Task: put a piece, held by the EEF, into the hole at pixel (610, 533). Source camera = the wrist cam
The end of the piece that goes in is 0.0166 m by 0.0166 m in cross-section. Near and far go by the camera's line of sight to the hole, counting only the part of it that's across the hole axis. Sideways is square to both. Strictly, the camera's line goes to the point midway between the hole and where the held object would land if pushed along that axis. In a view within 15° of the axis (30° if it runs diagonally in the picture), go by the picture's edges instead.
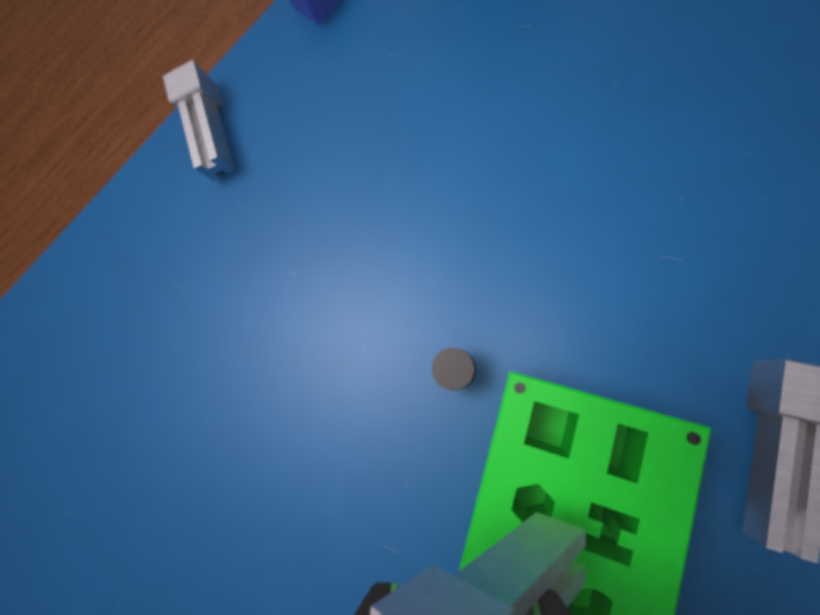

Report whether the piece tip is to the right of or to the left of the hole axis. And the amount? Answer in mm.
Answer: left, 17.5 mm

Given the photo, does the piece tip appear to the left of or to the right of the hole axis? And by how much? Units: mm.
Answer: left, 17.5 mm

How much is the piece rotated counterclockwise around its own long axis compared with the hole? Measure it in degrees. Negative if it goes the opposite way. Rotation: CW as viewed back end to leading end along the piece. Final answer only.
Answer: 12

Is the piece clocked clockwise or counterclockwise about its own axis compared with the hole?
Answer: counterclockwise

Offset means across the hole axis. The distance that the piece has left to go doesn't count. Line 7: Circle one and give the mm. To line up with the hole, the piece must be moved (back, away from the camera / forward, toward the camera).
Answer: Back, away from the camera, 9.3 mm

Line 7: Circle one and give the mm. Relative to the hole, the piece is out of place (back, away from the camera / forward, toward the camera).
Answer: Forward, toward the camera, 9.3 mm
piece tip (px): x=559, y=546
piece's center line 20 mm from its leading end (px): x=532, y=573
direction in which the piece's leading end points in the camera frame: [0.67, 0.04, 0.74]
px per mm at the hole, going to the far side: 3.1
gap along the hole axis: 19.8 mm
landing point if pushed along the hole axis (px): x=553, y=524
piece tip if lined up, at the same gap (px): x=625, y=557
